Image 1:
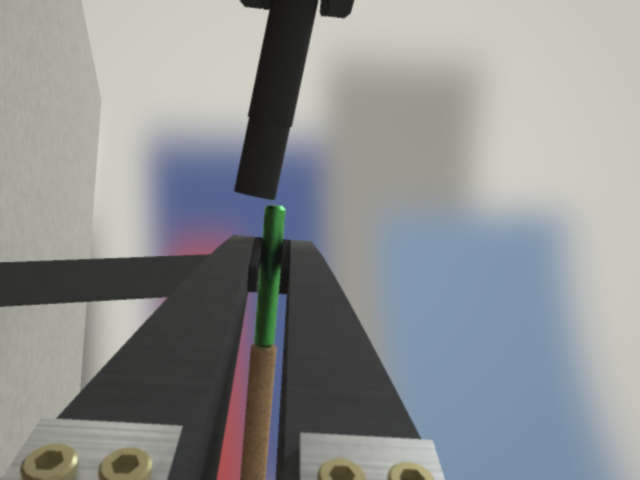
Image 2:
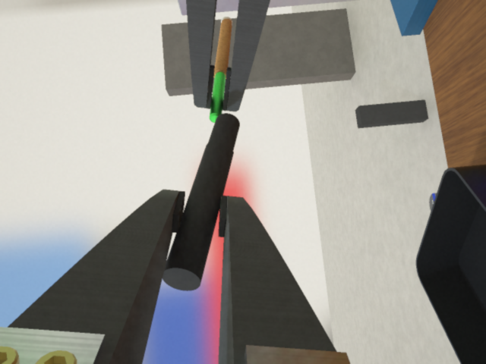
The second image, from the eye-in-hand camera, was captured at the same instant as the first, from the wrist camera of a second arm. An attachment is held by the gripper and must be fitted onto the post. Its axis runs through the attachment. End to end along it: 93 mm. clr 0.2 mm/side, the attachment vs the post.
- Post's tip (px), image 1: (275, 205)
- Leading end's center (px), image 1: (254, 195)
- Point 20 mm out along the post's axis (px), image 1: (280, 139)
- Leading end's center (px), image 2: (227, 123)
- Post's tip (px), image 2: (215, 119)
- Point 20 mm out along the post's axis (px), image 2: (212, 143)
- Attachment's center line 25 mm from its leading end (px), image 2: (218, 154)
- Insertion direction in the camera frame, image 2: [0.01, -0.68, 0.73]
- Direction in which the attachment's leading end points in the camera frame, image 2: [0.14, -0.67, 0.73]
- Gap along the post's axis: 2 mm
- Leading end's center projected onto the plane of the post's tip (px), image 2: (228, 120)
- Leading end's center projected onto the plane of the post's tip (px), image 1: (253, 203)

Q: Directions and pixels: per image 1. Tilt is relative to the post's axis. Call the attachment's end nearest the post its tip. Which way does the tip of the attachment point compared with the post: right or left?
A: Left

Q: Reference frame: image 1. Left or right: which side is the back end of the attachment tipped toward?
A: Right

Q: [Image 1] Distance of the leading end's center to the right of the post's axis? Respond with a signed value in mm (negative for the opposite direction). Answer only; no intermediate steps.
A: -7

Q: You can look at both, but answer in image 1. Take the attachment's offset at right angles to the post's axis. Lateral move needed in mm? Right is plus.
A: 7 mm
